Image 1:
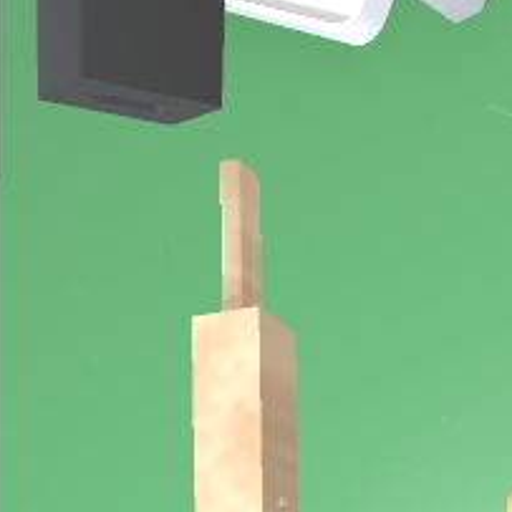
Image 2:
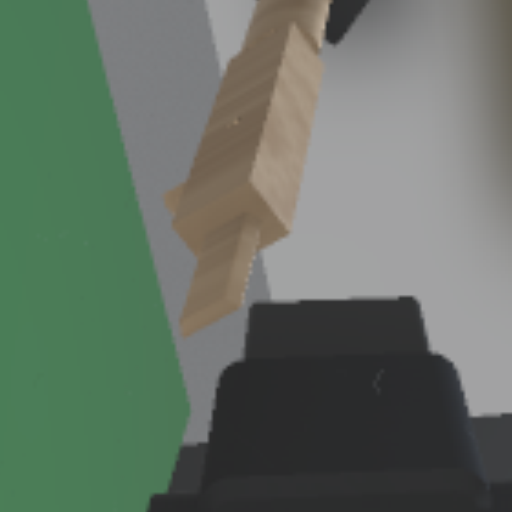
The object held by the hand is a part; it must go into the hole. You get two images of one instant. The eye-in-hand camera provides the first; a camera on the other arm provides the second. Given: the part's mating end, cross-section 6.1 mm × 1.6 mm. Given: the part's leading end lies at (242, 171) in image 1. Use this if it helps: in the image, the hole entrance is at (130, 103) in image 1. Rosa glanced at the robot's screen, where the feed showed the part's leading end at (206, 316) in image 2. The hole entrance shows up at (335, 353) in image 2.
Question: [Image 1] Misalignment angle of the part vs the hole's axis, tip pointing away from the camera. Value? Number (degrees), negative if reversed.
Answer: 15.1
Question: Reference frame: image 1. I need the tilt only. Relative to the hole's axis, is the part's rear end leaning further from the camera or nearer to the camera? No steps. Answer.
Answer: nearer
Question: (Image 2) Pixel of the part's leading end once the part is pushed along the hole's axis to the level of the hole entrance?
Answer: (202, 335)
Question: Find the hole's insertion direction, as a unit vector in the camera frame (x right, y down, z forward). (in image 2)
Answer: [0.04, 0.17, -0.98]
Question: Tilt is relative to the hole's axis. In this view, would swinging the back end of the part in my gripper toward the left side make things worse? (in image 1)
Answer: No
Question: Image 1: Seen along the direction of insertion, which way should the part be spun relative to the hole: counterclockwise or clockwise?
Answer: It should be spun counterclockwise.
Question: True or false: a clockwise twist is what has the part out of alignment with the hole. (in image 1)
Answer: True
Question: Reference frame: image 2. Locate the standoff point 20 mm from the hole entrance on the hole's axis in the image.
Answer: (332, 275)
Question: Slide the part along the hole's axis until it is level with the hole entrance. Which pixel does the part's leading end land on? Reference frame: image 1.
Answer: (244, 120)
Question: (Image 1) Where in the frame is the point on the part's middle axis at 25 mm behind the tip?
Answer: (247, 444)
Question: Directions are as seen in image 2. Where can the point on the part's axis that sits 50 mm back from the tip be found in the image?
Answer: (274, 69)
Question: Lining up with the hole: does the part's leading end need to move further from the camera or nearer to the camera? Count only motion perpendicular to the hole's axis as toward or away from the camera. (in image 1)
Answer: nearer
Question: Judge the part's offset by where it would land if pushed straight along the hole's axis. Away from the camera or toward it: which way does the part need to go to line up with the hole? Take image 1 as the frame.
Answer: toward
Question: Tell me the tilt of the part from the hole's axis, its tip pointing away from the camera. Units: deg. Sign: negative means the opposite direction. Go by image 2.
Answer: 14.7
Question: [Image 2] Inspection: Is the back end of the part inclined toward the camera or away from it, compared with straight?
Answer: The back end is inclined 14.7° toward the camera.
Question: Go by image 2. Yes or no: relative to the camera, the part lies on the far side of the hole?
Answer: No
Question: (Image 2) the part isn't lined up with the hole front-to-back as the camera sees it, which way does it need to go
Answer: back, away from the camera
